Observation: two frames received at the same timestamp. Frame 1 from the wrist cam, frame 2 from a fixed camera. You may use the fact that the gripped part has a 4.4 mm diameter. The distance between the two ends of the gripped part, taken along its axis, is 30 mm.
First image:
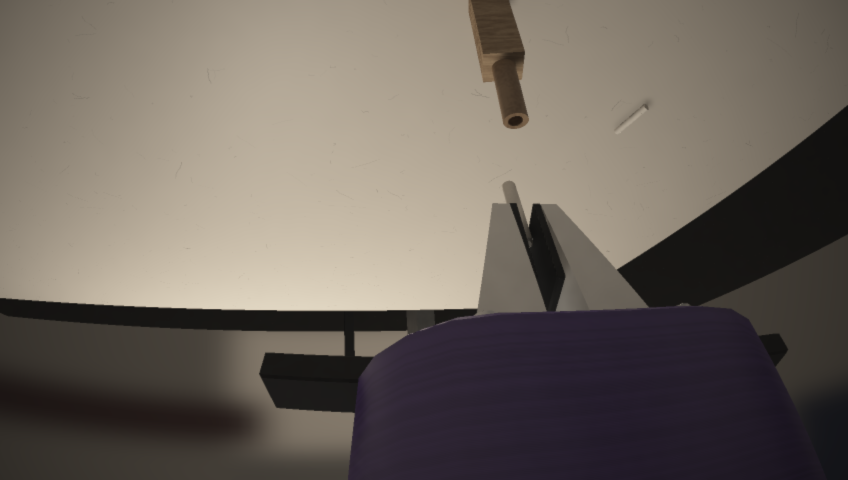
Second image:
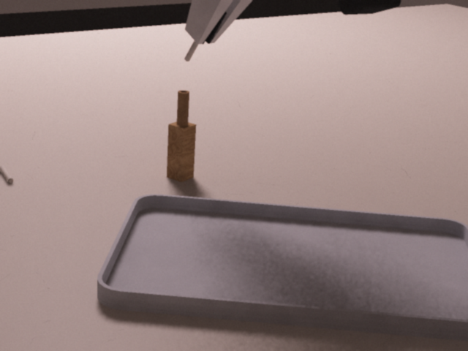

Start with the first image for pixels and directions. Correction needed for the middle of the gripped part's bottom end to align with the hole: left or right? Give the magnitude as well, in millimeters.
right, 7 mm

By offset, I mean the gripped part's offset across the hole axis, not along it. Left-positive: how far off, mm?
7 mm
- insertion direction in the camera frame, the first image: [-0.07, -0.93, 0.37]
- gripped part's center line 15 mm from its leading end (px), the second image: (195, 44)
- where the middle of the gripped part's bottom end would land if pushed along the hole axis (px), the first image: (498, 128)
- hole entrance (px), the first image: (516, 121)

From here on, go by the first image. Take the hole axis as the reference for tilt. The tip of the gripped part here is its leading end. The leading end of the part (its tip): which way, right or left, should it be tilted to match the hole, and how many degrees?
Right, 4.5°

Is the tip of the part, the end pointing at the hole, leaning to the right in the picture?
No
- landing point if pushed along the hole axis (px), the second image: (185, 89)

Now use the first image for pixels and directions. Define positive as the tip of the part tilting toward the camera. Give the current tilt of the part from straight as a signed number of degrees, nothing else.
-29.1
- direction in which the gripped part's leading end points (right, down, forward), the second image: [-0.45, 0.69, 0.56]
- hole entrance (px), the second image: (183, 91)
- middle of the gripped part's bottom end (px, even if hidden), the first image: (508, 185)
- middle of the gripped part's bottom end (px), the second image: (186, 60)
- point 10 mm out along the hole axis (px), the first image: (521, 145)

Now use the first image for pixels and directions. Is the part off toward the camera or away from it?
away
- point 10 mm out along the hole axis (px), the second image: (184, 78)

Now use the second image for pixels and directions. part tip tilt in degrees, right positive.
-22.8

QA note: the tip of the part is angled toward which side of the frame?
Left

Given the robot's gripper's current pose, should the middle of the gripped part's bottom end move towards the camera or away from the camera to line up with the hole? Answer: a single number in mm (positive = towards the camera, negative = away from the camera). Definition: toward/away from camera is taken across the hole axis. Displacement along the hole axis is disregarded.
7

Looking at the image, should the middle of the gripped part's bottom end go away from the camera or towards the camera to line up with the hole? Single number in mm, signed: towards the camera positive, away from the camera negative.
7

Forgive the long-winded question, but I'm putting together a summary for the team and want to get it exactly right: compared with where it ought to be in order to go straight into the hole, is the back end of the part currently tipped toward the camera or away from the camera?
Toward

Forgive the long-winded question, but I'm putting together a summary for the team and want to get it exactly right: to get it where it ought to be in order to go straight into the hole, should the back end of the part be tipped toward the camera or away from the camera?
Away
